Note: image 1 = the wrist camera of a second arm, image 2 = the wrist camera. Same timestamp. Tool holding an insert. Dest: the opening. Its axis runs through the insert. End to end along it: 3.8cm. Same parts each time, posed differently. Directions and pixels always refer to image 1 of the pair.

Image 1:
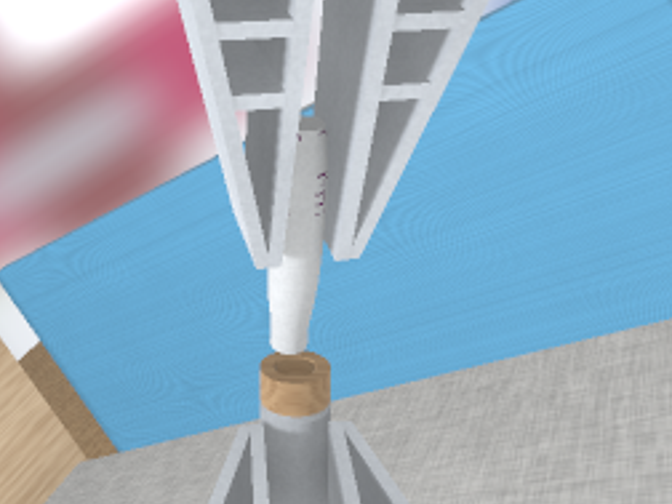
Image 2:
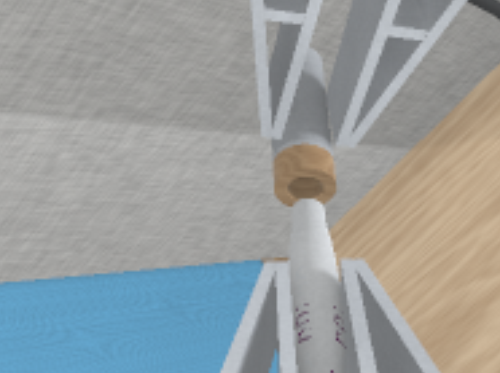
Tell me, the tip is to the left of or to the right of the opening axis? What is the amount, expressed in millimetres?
left, 1 mm
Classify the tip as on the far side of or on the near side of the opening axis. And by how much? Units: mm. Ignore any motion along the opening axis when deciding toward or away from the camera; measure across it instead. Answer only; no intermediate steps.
far side, 2 mm
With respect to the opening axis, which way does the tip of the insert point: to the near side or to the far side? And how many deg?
far side, 9.7°
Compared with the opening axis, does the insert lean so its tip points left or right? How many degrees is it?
left, 3.5°
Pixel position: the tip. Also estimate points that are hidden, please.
(288, 343)
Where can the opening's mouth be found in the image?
(295, 366)

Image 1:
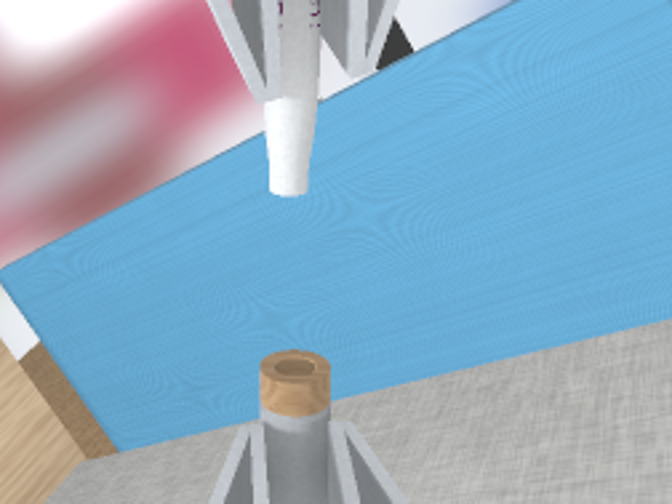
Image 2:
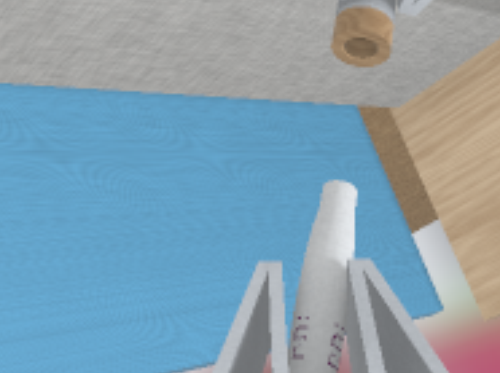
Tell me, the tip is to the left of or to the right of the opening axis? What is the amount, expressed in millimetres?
left, 1 mm
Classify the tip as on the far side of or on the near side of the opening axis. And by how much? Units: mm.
far side, 5 mm
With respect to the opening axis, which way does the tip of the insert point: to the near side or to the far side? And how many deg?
far side, 1.3°
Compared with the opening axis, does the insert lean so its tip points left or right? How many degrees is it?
left, 1.6°
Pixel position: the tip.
(288, 190)
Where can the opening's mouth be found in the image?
(295, 366)

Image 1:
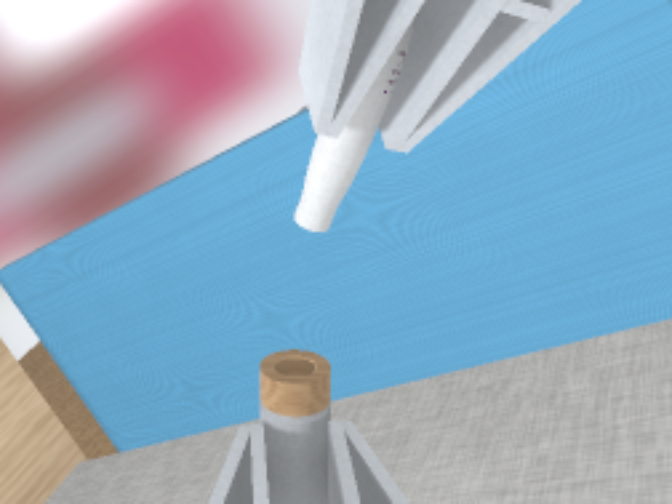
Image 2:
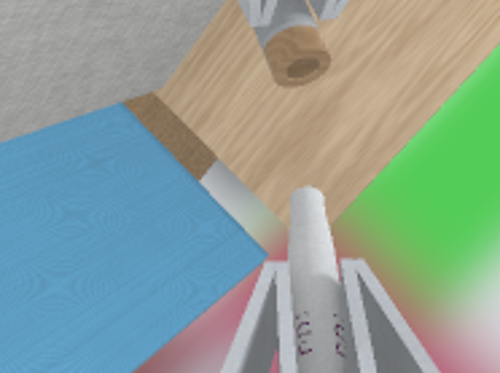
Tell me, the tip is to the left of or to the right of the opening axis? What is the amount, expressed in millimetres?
right, 3 mm
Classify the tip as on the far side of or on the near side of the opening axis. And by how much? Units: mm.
far side, 11 mm
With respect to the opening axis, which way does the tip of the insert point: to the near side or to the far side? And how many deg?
far side, 7.3°
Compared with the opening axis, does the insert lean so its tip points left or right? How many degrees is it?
left, 19.2°
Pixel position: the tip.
(310, 223)
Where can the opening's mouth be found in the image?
(295, 366)
